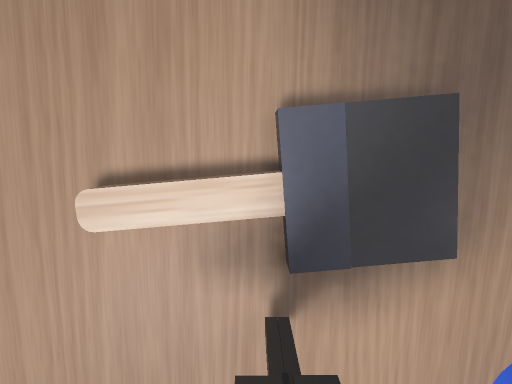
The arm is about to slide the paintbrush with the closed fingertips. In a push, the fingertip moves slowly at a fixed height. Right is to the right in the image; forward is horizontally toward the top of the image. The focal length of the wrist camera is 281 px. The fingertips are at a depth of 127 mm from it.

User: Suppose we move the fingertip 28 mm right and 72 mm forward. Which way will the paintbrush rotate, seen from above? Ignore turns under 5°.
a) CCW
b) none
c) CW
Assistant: a

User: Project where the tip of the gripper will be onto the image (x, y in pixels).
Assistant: (346, 165)

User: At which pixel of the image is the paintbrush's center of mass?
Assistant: (308, 189)

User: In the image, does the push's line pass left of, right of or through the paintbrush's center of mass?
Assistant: Right of it
